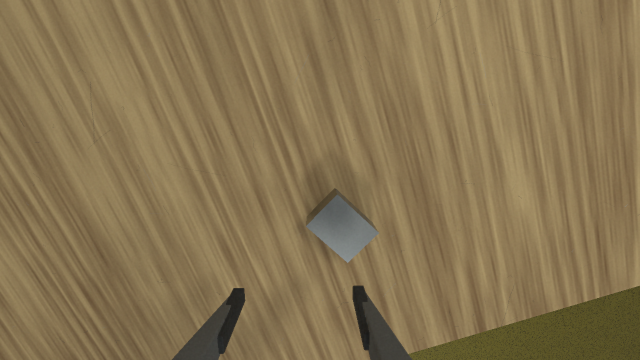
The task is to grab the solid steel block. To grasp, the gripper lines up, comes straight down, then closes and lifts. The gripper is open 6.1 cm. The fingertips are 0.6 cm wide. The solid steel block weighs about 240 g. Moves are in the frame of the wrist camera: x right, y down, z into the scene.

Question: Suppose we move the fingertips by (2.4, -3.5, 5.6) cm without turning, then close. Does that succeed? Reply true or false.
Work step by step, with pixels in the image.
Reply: Open fingertips: (296, 218) and (373, 216)
Their height above the table: 0.7 cm
Way in: clear.
The fingers overlap it by 1.4 cm from their tips.
Width at the pads: 4.9 cm
Once gripped, the pads press on it about 15° from head-on.
Weight: about 240 g
Center of mass: (341, 224), 0.6 cm horizontally from the middle of where it's gripped
The pads can hold that.
Answer: true

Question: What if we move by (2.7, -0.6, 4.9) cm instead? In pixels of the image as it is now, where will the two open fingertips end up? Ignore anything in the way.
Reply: (299, 256) and (379, 255)

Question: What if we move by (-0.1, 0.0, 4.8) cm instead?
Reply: (262, 265) and (342, 263)

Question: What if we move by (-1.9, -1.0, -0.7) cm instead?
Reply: (205, 282) and (318, 280)
